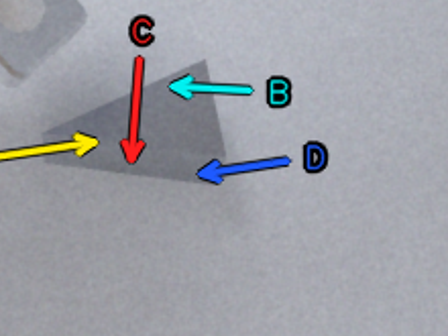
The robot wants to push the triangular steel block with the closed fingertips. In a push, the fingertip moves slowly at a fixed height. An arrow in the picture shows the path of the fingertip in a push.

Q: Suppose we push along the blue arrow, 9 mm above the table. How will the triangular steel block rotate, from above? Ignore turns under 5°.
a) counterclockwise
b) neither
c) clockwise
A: c
